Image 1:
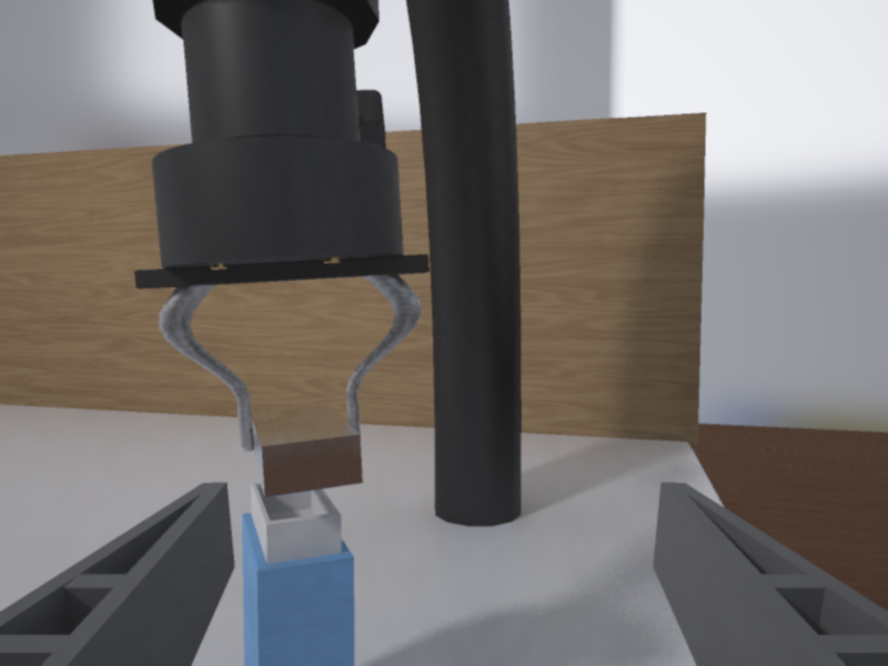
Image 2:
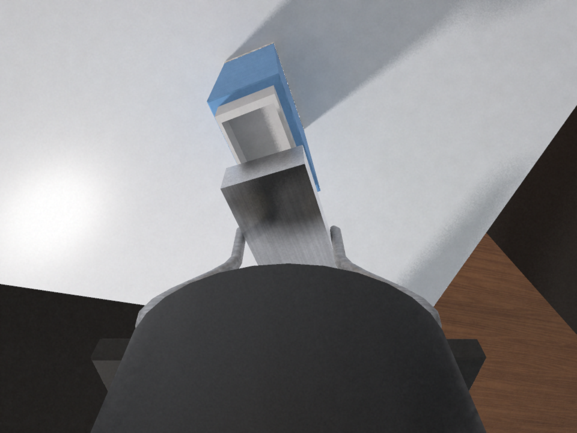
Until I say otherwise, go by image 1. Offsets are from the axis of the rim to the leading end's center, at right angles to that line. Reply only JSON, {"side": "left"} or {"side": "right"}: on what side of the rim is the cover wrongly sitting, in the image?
{"side": "right"}

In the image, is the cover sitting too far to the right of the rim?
Yes

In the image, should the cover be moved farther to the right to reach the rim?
No

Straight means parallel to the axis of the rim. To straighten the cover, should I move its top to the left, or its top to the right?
Top to the right

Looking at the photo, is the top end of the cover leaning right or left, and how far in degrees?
Left, 3°

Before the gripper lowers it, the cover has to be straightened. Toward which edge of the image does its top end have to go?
Right

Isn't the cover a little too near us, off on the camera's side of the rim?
Yes

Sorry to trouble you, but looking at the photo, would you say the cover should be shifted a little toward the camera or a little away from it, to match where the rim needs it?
away
